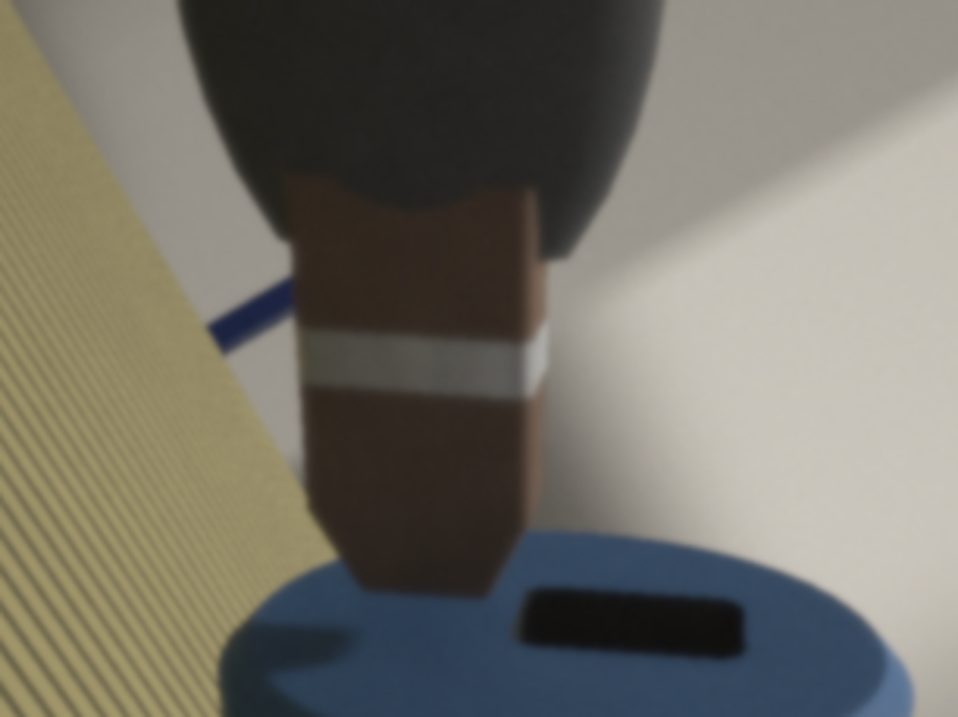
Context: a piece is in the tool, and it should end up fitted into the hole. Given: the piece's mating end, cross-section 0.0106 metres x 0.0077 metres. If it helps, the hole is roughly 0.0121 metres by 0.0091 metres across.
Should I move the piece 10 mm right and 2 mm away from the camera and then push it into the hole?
Yes. It's already straight, so go ahead.
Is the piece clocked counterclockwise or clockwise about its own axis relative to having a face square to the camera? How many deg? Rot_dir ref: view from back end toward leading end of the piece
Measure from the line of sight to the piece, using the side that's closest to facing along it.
Clockwise, 9°
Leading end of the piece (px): [430, 580]
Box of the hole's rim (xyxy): [506, 584, 746, 662]
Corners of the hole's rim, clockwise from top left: [526, 584], [743, 599], [746, 662], [506, 645]
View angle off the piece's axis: 71°
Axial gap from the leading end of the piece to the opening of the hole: 2 mm
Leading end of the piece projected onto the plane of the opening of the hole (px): [431, 626]
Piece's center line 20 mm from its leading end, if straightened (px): [421, 132]
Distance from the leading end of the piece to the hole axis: 11 mm
